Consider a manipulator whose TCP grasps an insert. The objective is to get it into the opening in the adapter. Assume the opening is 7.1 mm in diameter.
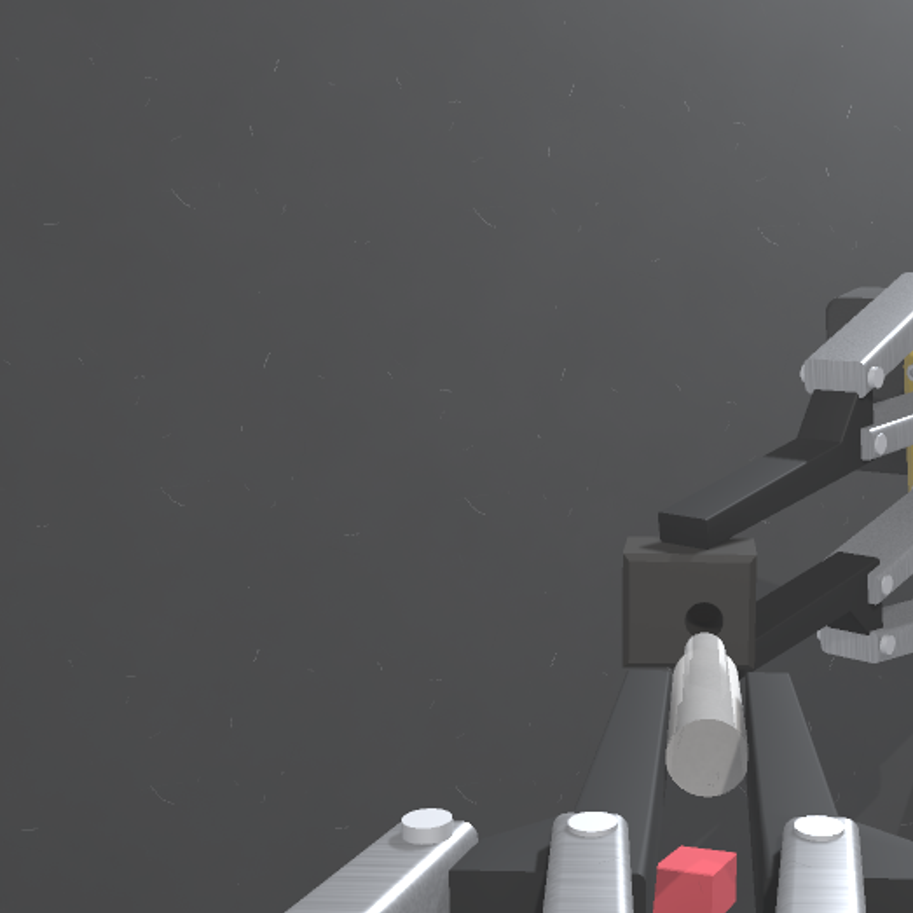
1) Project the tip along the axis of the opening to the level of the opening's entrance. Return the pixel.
(705, 597)

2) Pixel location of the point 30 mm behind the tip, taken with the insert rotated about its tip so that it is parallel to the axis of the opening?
(704, 716)

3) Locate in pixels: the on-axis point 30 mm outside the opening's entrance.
(703, 671)

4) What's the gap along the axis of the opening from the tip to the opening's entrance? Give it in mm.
34.0 mm

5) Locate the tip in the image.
(704, 651)

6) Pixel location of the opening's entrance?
(704, 621)

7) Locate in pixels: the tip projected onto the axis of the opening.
(703, 679)

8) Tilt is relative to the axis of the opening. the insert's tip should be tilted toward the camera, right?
no

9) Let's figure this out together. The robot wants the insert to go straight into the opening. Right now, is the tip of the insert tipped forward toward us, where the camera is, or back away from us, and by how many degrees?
Forward toward us, 3.2 degrees.

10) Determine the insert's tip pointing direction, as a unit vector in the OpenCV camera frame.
[0.00, -0.22, 0.97]

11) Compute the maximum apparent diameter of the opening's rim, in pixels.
38 px

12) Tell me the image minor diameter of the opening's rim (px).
36 px

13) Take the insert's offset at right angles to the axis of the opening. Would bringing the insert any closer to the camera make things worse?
Yes

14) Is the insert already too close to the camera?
Yes

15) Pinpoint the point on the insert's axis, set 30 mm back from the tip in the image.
(706, 728)

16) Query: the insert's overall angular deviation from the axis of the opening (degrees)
3.3°
